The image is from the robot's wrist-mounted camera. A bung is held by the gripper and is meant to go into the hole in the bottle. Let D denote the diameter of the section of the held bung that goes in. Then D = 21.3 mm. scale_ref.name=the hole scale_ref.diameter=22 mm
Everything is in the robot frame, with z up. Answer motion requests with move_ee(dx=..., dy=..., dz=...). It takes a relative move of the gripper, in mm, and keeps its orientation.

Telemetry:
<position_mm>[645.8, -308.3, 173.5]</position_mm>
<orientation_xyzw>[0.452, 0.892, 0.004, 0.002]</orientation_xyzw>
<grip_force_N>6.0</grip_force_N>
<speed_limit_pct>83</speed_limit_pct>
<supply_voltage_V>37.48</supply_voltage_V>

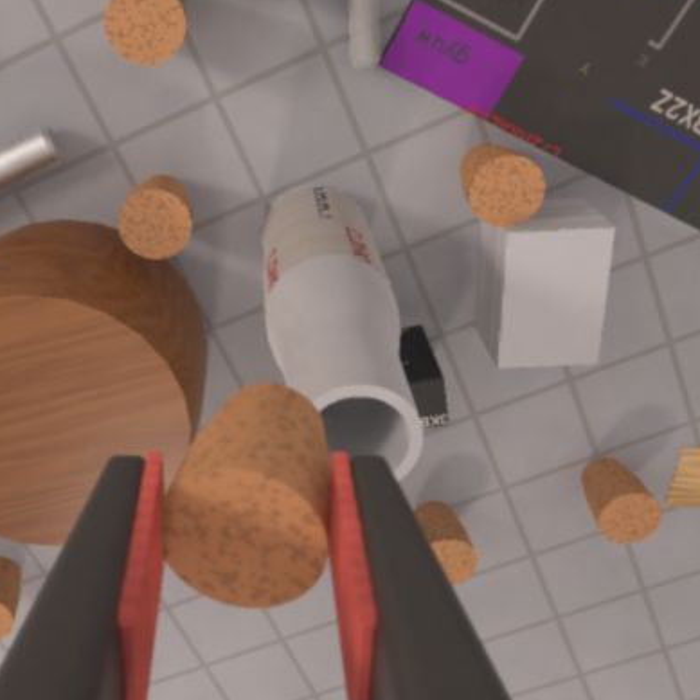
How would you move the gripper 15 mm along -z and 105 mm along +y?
move_ee(dx=0.0, dy=105.0, dz=-15.0)
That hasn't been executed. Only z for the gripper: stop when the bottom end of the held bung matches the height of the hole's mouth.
move_ee(dx=0.0, dy=0.0, dz=-35.2)
